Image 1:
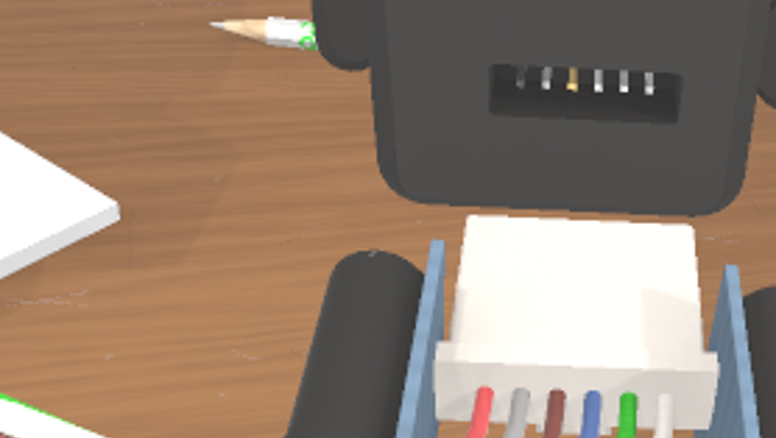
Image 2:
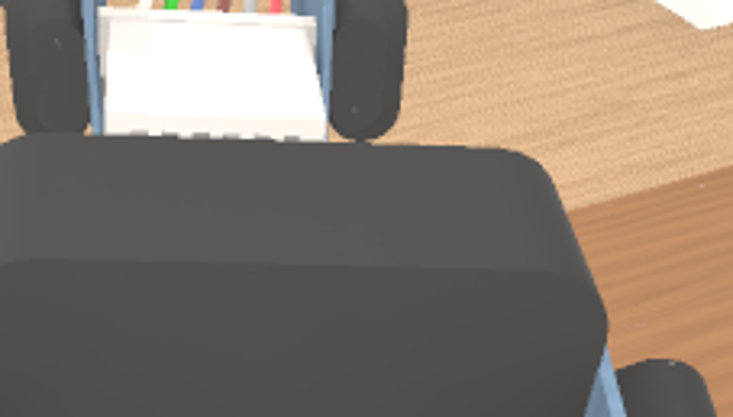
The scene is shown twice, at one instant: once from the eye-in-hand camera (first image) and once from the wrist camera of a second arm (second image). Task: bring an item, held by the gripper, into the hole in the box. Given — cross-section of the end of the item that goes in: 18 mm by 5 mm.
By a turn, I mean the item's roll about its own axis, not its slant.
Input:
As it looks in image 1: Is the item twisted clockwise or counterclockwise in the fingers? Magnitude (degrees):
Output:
counterclockwise, 3°

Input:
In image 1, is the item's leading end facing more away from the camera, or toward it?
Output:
away

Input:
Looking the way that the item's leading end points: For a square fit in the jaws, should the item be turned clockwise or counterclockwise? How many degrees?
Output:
clockwise, 3°

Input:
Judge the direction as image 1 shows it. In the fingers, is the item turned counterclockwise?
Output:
yes
